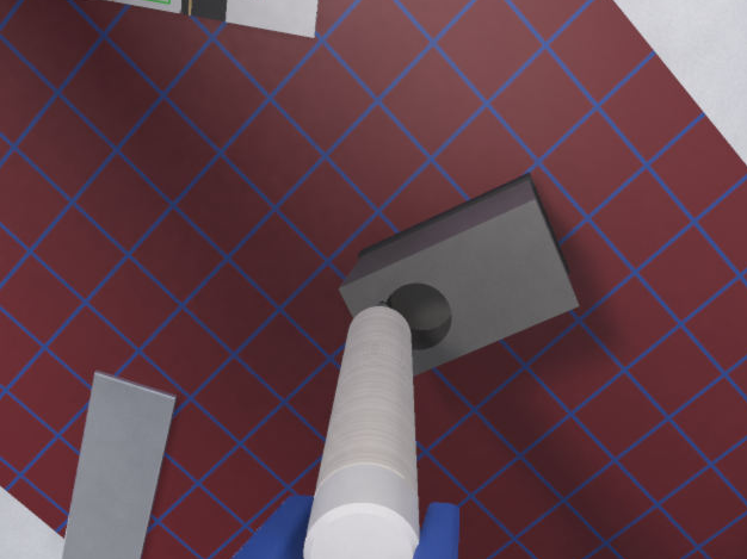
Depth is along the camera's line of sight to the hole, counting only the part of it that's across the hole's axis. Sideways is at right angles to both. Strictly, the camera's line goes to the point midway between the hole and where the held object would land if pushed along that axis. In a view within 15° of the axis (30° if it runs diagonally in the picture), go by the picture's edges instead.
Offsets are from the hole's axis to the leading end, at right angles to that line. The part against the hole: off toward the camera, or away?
toward the camera

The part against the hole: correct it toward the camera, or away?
away

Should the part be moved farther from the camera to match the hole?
Yes

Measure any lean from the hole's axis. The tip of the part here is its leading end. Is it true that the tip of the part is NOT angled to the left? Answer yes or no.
no

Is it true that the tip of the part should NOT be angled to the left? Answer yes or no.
yes

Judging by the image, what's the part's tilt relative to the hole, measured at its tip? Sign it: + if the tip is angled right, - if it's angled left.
-5°

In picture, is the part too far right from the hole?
No

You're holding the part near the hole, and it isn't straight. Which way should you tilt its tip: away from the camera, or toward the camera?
toward

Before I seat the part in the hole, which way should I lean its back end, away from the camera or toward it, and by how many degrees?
Away from the camera, by 3 degrees.
